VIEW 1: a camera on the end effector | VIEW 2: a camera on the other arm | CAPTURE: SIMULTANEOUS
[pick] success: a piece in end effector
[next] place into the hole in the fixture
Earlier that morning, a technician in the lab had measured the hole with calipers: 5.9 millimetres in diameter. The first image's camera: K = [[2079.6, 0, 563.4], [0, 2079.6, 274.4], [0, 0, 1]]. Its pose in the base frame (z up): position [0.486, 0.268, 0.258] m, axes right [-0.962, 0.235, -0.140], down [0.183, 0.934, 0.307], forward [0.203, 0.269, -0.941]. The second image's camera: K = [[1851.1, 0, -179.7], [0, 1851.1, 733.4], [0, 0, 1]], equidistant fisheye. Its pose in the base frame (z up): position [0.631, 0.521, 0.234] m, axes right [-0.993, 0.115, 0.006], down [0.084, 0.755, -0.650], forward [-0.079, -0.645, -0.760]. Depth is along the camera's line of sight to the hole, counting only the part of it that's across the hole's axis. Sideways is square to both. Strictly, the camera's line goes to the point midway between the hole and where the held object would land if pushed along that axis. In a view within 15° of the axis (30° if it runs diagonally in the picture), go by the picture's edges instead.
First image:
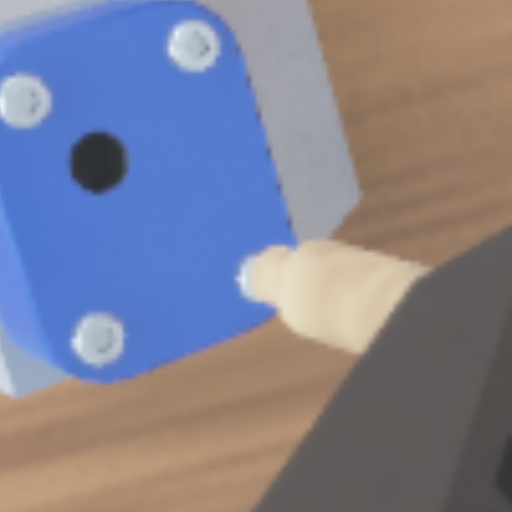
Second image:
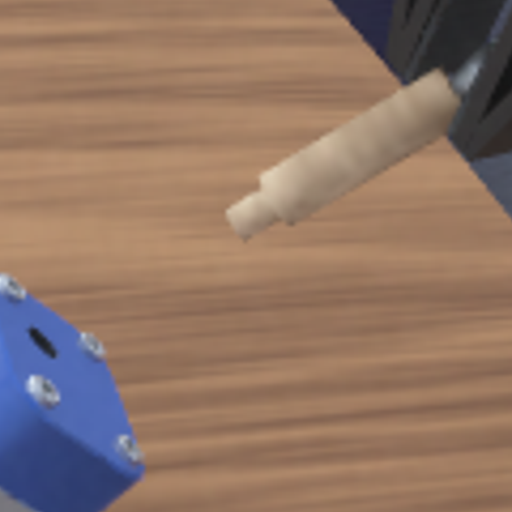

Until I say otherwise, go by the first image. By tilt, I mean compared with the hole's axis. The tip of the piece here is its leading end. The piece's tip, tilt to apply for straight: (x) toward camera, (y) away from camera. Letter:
y
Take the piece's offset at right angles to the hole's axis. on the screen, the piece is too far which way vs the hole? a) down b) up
a
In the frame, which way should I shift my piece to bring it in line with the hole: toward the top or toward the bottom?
top
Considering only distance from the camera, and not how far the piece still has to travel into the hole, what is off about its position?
It is too far from the camera
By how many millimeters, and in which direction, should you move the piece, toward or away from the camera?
5.3 mm toward the camera
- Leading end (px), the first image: [275, 274]
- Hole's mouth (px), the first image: [99, 162]
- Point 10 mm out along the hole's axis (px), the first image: [134, 169]
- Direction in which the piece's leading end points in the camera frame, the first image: [-0.64, -0.17, 0.75]
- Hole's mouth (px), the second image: [43, 342]
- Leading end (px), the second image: [236, 225]
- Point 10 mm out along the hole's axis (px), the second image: [90, 300]
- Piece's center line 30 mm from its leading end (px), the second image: [413, 118]
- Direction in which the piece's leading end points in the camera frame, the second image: [-0.75, 0.41, 0.52]
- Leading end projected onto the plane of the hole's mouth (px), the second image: [59, 380]
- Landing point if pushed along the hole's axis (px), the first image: [133, 235]
